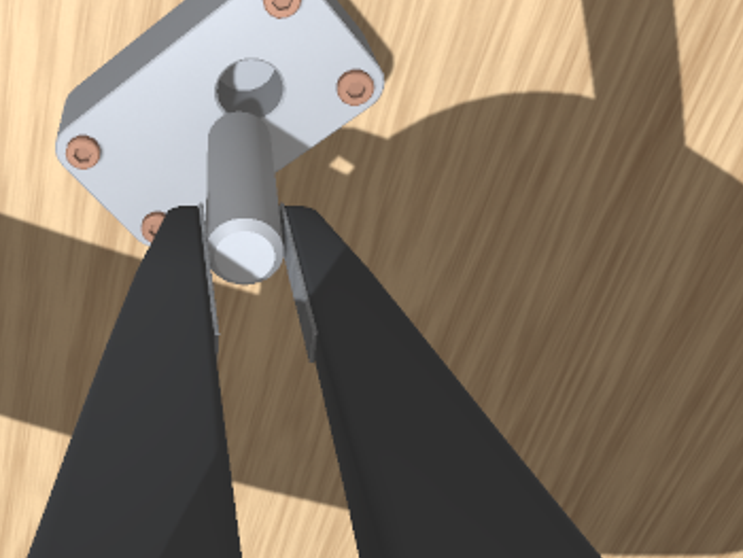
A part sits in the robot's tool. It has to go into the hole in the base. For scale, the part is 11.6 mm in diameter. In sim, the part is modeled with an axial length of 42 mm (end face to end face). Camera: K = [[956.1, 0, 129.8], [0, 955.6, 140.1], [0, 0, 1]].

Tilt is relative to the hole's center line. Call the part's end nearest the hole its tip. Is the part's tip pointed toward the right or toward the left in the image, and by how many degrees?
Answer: Toward the right, 2°

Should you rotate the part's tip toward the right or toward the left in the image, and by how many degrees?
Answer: Toward the left, 2°

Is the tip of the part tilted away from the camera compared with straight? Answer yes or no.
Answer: yes

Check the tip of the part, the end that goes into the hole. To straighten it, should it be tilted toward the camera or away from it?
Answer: Toward the camera

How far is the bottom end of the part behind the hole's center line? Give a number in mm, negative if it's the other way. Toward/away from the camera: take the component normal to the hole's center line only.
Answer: 8.7

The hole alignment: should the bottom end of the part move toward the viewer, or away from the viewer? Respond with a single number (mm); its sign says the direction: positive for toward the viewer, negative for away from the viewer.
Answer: 8.7

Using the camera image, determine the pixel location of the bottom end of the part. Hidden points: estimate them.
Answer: (238, 137)

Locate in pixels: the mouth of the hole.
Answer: (250, 91)

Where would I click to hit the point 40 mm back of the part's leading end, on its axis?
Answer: (244, 250)

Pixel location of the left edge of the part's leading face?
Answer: (215, 140)

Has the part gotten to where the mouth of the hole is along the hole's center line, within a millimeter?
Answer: yes

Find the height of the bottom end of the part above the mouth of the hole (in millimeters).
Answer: 0.4 mm

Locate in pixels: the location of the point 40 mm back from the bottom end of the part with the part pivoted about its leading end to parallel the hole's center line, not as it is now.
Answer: (255, 258)

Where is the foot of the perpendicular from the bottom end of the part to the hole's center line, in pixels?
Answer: (250, 92)

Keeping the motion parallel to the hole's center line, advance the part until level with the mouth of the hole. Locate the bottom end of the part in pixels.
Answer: (238, 136)
